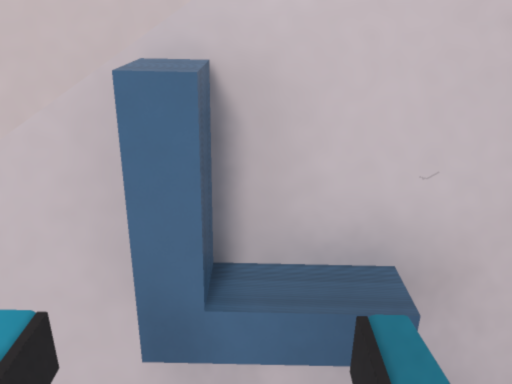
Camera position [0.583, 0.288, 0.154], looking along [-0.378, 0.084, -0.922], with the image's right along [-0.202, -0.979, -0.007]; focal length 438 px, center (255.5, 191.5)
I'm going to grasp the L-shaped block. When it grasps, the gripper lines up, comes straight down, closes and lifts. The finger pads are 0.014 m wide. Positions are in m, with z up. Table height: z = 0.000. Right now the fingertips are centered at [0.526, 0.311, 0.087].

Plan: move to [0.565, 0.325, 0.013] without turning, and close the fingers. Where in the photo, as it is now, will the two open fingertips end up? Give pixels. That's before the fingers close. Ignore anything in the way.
[66, 90] and [249, 92]

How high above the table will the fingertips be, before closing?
0.013 m

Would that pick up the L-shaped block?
Yes.

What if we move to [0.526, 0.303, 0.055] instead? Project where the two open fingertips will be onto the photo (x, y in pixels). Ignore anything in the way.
[136, 250] and [360, 253]

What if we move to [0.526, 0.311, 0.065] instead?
[94, 276] and [334, 279]

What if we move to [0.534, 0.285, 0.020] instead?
[211, 164] and [390, 167]

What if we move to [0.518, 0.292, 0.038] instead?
[193, 237] and [387, 240]

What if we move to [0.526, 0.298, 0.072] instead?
[136, 284] and [395, 288]
